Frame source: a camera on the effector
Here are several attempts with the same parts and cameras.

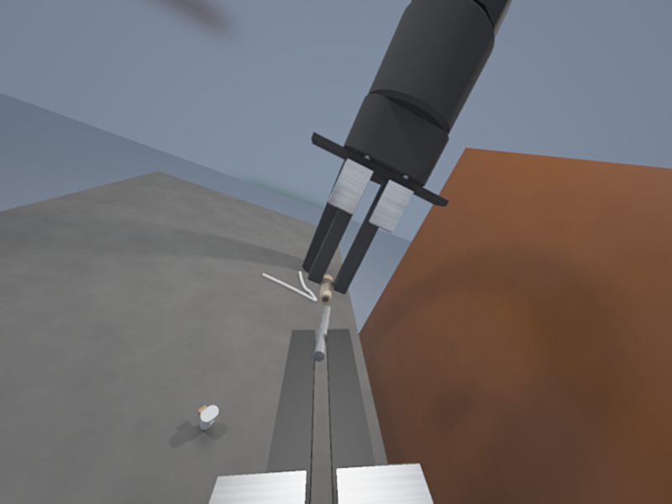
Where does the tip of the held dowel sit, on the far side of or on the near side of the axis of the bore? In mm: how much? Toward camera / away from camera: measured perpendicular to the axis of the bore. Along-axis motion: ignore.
1.2 mm to the near side
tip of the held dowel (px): [327, 309]
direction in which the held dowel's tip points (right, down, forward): [0.02, -0.07, 1.00]

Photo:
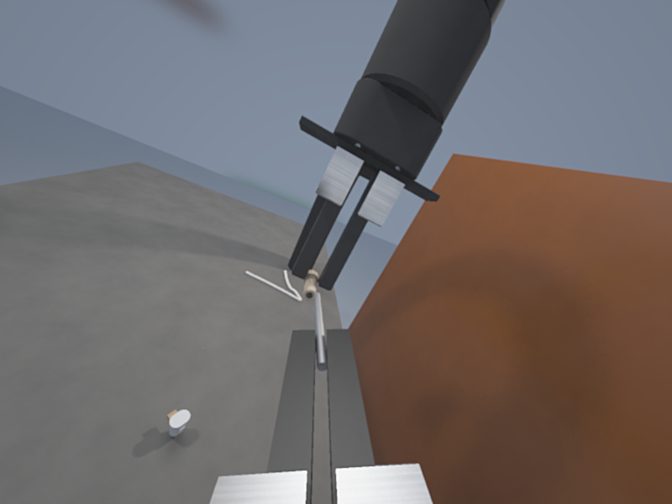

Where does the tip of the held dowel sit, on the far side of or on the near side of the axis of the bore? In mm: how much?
3.5 mm to the near side
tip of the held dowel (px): [316, 295]
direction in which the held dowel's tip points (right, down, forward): [-0.12, -0.30, 0.95]

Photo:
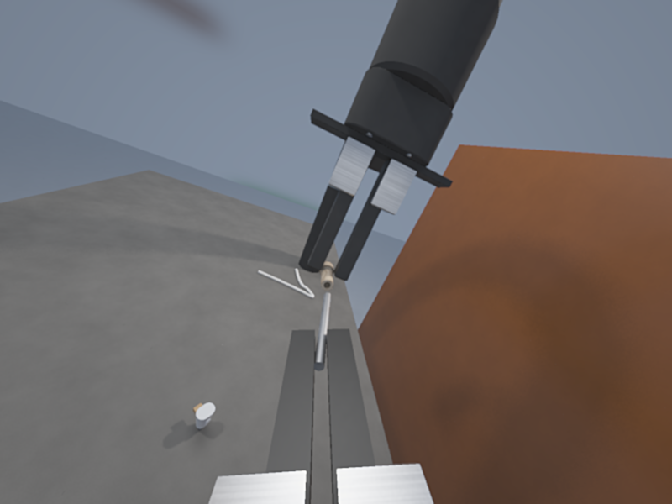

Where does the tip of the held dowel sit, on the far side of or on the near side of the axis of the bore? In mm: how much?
3.5 mm to the far side
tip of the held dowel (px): [327, 295]
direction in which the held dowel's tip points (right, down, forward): [0.02, -0.29, 0.96]

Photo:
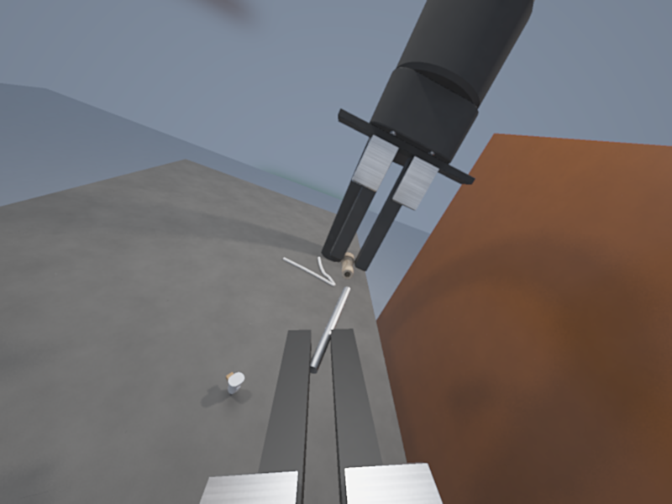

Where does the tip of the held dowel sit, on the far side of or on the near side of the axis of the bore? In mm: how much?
1.8 mm to the near side
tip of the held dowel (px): [347, 289]
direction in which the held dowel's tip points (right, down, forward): [0.27, -0.40, 0.87]

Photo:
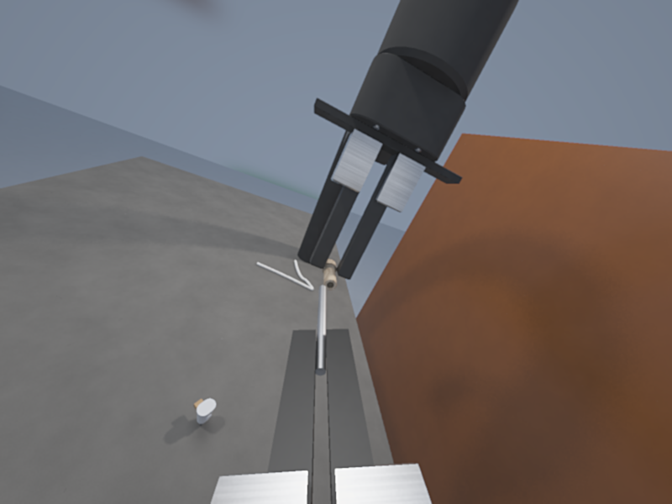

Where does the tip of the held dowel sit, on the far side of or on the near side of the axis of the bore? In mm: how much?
0.9 mm to the near side
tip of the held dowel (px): [322, 288]
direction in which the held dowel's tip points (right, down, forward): [-0.04, -0.42, 0.91]

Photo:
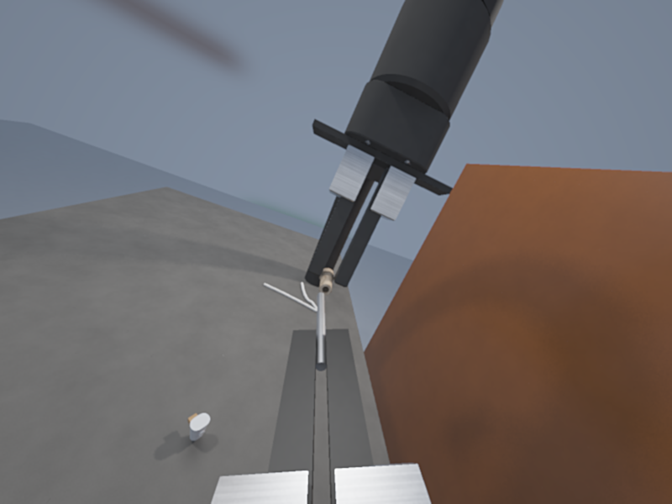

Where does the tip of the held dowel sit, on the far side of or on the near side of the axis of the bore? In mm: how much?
1.8 mm to the far side
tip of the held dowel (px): [320, 295]
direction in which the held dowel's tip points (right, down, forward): [-0.06, -0.30, 0.95]
